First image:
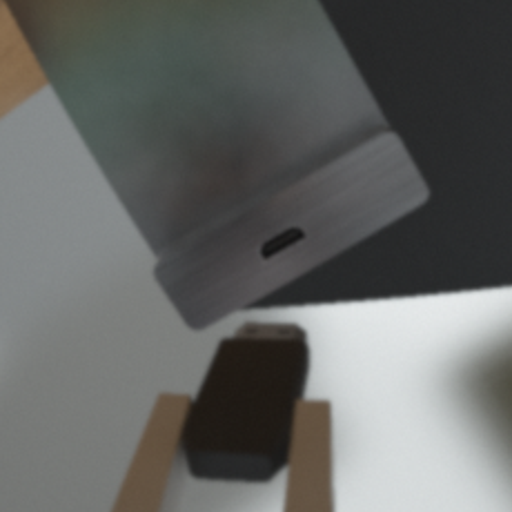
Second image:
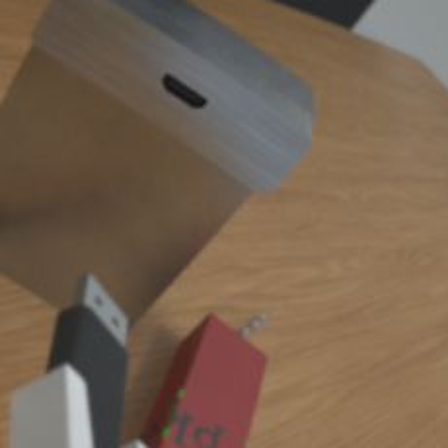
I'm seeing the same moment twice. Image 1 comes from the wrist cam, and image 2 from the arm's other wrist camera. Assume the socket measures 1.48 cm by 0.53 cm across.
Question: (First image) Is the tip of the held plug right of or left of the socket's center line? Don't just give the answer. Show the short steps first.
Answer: Tip at [271, 332], socket at [281, 241]
Gap along the axis ≈ 86.6 mm
Pushed straight in, it lands at [263, 216]
Its miss has a component of 15.2 px left
Scale that way ≈ 3.38 px/mm
Offset = 15.2 / 3.38 = 4.5 mm
Final answer: Left
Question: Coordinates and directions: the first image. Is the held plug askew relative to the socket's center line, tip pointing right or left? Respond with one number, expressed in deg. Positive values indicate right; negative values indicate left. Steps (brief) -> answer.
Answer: Tip at [271, 332]
30 mm back along its center line: [246, 413]
If it were straight, that would be at [277, 404]
The difference has a component of 32.5 px left
At about 6.26 px/mm, that's 32.5 / 6.26 = 5.2 mm
Its back end leans asin(5.2 / 30) = 10° that way, so its tip points right
Final answer: 10
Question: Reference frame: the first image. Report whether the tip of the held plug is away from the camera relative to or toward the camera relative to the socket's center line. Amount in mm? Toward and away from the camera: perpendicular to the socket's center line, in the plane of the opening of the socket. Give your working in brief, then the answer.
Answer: The first image: tip at [271, 332], socket at [281, 241]
The second image: tip at [99, 299], socket at [183, 92]
Let g be the gap along the axis, d the offset away from the first image's camera, and s the offset to the right in the first image
s ≈ -4.5 mm
In the first image it looks 17.2 mm out along the axis: 0.29 g + 0.96 d + 0.03 s = 17.2
In the second image it looks 42.2 mm out along the axis: 0.39 g - 0.69 d - 0.6 s = 42.2
Solving: g = 86.8 mm, d = -8.2 mm
Final answer: Toward, 8.2 mm
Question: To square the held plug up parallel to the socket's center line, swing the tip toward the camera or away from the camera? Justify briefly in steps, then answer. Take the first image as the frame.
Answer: Tip at [271, 332]
30 mm back along its center line: [246, 413]
If it were straight, that would be at [277, 404]
The difference has a component of 7.2 px away from the camera
At about 5.42 px/mm, that's 7.2 / 5.42 = 1.3 mm
Its back end leans asin(1.3 / 30) = 2° that way, so its tip points toward the camera
Final answer: Away
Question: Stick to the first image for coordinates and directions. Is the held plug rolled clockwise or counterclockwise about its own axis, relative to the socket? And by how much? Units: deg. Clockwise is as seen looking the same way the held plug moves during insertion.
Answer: Clockwise, 29 degrees
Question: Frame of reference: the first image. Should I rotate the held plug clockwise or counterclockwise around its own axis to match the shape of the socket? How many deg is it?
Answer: Counterclockwise, 29 degrees
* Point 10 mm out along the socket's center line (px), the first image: [282, 252]
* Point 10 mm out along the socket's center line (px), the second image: [178, 106]
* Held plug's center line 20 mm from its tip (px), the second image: [86, 380]
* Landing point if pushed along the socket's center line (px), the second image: [167, 117]
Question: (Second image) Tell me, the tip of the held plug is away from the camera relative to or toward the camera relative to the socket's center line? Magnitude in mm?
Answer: Away, 9.1 mm
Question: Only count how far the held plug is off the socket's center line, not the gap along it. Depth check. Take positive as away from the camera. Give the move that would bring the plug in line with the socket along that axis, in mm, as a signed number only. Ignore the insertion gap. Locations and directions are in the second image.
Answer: -9.1
